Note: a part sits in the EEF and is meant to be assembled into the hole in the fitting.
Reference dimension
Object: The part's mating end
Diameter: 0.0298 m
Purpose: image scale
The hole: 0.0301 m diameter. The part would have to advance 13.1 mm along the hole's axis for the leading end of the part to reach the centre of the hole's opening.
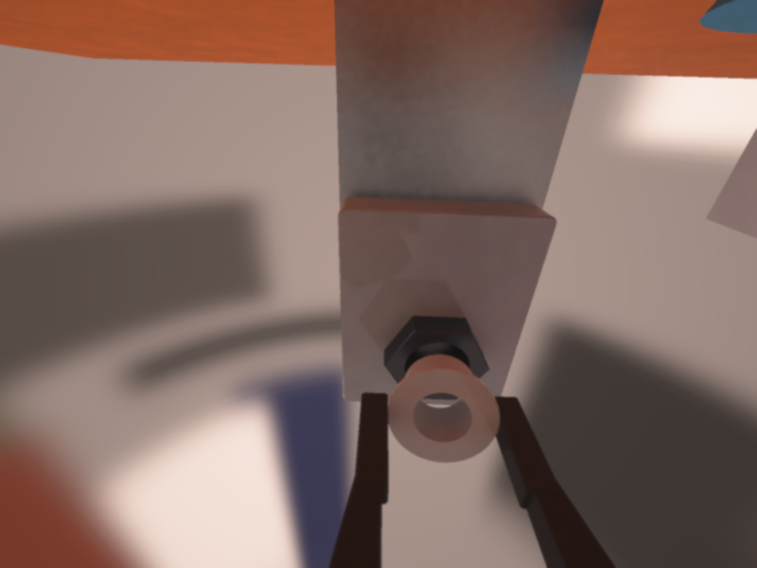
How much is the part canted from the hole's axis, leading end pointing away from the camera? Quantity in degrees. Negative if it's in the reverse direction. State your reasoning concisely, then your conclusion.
Leading end at [439, 386]
10 mm back along its center line: [440, 401]
If it were straight, that would be at [442, 405]
The difference has a component of 4.2 px nearer to the camera
At about 1.73 px/mm, that's 4.2 / 1.73 = 2.4 mm
Its back end leans asin(2.4 / 10) = 14° that way, so its leading end points further from the camera
Answer: 14
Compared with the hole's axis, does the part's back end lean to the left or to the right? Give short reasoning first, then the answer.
Leading end at [439, 386]
10 mm back along its center line: [440, 401]
If it were straight, that would be at [442, 405]
The difference has a component of 1.5 px to the left
At about 2.56 px/mm, that's 1.5 / 2.56 = 0.6 mm
Its back end leans asin(0.6 / 10) = 3° that way, so its leading end points to the right
Answer: left
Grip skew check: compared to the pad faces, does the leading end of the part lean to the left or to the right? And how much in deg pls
7 degrees right
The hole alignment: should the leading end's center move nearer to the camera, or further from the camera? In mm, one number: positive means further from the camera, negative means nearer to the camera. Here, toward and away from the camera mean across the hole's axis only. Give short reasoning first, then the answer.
Leading end at [439, 386], hole at [436, 368]
Gap along the axis ≈ 13.1 mm
Pushed straight in, it lands at [434, 364]
Its miss has a component of 4.1 px nearer to the camera
Scale that way ≈ 1.61 px/mm
Offset = 4.1 / 1.61 = 2.5 mm
Answer: 2.5
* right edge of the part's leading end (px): [475, 382]
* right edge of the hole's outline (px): [469, 362]
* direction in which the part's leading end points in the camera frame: [0.13, -0.28, 0.95]
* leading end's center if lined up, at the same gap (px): [441, 390]
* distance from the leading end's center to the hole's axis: 2.6 mm
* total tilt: 15 degrees
